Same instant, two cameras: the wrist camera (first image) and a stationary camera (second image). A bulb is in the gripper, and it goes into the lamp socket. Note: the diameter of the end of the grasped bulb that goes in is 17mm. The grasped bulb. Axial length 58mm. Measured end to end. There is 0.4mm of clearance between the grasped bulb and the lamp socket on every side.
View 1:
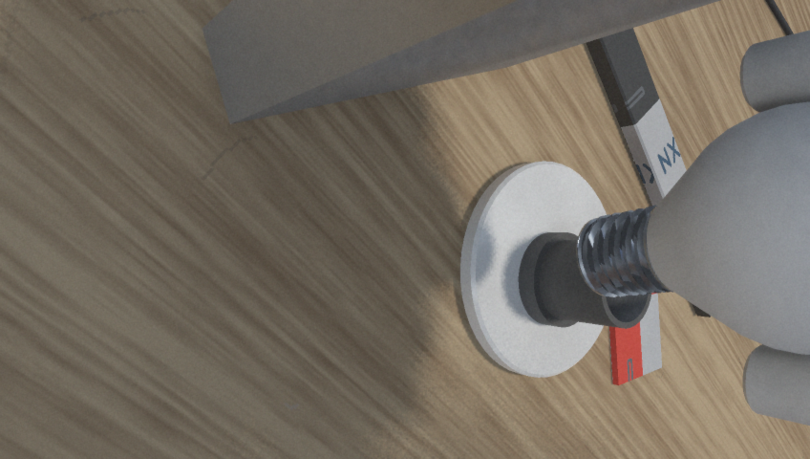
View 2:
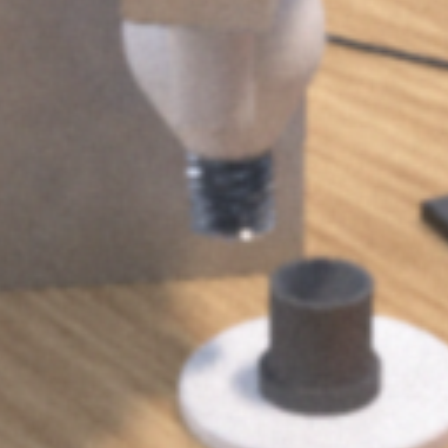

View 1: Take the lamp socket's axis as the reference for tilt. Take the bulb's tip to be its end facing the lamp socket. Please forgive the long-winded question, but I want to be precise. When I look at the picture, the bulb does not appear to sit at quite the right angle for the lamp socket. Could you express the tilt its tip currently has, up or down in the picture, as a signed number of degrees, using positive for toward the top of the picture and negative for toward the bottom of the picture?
-8°
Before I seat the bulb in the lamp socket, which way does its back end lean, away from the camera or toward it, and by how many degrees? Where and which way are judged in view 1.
Toward the camera, by 4 degrees.
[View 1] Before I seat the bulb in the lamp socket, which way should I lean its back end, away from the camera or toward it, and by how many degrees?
Away from the camera, by 4 degrees.
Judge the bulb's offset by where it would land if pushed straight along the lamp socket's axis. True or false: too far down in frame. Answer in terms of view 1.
False
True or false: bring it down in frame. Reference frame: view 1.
True
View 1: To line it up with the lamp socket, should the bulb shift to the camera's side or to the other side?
the other side
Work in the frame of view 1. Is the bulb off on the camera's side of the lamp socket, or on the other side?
the camera's side
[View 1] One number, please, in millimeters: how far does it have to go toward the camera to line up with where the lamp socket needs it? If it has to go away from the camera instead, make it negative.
-19.0 mm
